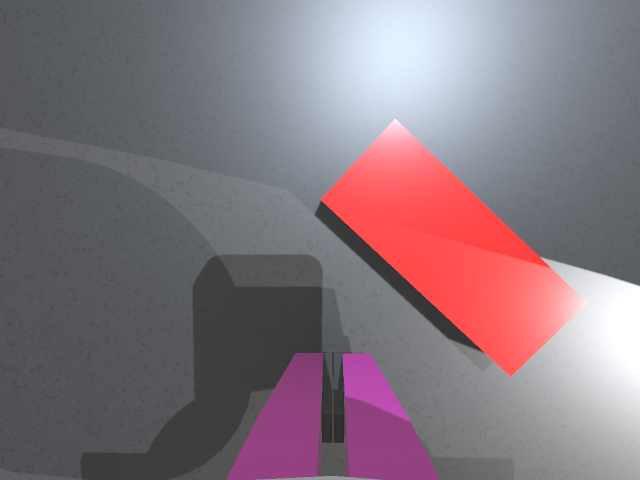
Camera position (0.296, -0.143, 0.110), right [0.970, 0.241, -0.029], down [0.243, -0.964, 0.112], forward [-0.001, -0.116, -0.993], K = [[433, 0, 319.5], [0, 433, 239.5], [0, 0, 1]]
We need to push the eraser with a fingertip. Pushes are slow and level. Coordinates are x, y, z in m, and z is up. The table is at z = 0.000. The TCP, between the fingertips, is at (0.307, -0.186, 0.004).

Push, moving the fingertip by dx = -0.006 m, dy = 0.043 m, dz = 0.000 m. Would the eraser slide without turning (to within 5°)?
No.

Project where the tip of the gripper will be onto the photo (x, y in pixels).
(352, 195)

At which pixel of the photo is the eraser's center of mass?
(447, 247)
